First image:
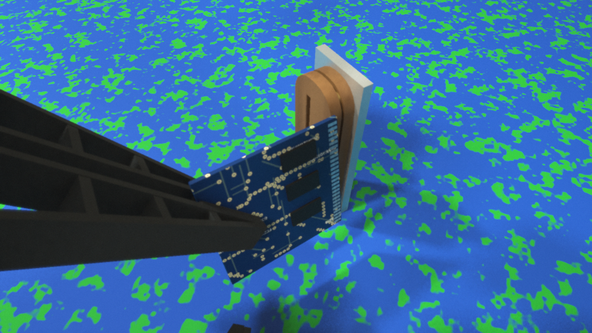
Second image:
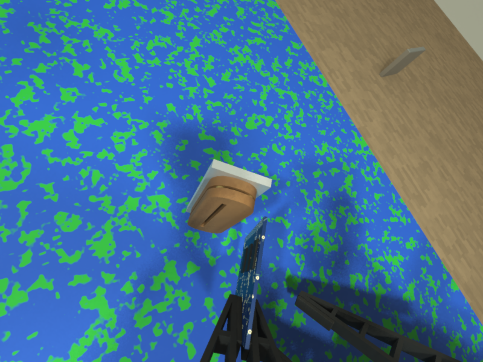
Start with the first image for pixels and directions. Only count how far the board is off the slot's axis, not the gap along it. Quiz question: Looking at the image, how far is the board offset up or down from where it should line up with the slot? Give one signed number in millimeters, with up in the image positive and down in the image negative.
-16.5 mm

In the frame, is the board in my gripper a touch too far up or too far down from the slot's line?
down

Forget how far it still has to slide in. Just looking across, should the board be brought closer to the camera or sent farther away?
farther away

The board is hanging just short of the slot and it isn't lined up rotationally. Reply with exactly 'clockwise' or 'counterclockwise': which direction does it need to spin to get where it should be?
clockwise

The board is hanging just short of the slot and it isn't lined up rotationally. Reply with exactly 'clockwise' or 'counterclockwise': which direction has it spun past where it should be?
counterclockwise
